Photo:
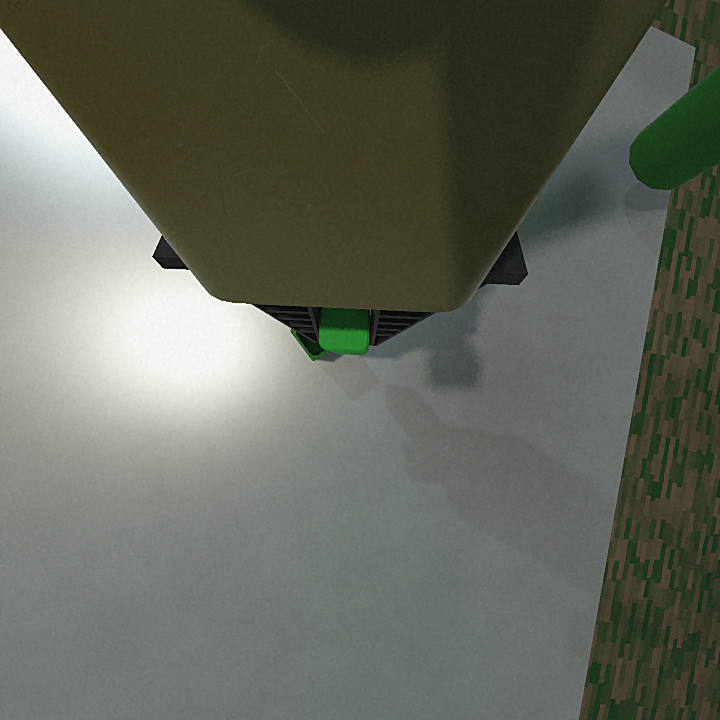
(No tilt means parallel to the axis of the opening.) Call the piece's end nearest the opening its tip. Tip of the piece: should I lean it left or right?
Left.
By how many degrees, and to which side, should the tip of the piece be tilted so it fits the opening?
12° to the left
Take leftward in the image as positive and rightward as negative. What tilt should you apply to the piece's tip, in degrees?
12°
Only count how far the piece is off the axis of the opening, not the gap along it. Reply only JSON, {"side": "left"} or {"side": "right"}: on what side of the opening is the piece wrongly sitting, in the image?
{"side": "right"}
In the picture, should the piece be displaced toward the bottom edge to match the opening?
No
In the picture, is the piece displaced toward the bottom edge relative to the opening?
Yes
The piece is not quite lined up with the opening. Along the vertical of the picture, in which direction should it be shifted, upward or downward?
Upward
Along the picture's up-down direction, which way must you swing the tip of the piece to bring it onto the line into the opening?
Upward
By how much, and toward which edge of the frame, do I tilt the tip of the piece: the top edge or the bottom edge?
3° toward the top edge
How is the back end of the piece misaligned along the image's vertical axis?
Tilted up
